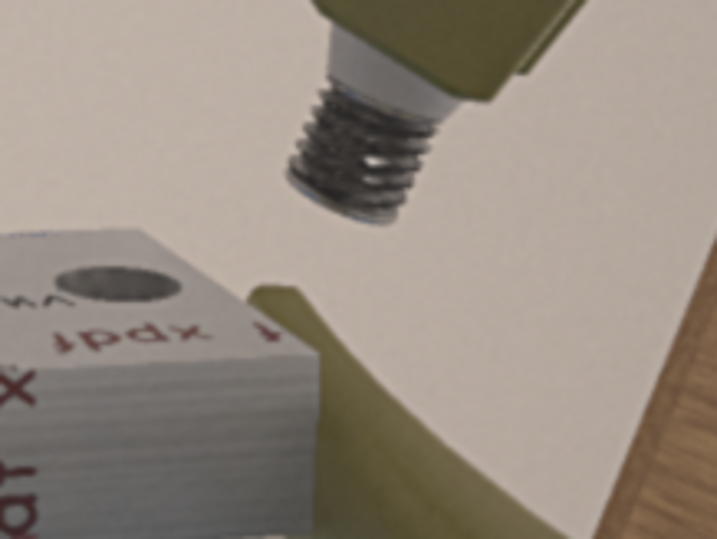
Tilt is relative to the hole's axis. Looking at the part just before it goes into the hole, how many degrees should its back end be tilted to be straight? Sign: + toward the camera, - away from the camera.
-8°
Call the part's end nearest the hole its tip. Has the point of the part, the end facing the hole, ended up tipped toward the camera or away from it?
Away from it
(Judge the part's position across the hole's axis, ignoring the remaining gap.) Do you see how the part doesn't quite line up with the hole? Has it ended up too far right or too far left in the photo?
It's ended up too far right.
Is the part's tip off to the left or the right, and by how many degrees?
The left, 21°
